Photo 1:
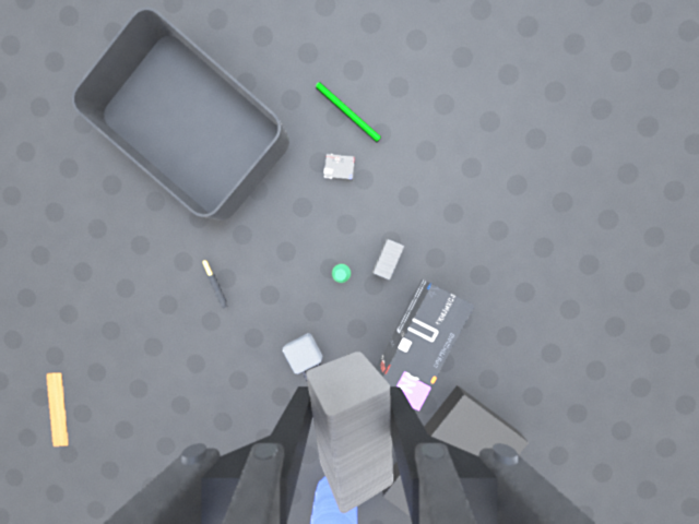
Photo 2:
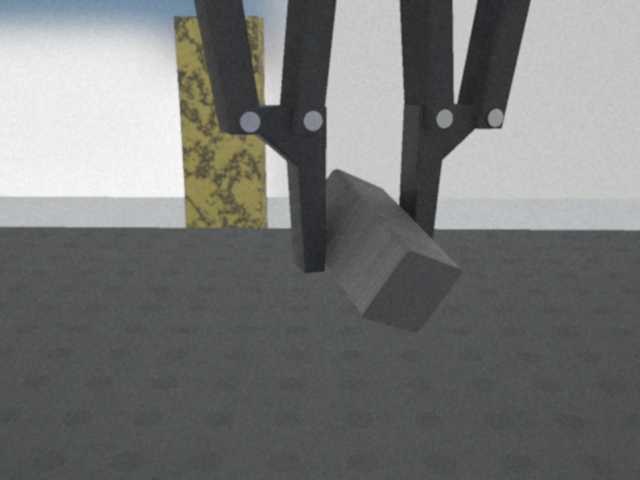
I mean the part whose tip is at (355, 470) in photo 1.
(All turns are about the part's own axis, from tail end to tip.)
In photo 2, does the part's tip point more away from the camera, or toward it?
toward
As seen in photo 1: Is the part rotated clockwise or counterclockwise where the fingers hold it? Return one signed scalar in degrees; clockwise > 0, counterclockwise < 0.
-26
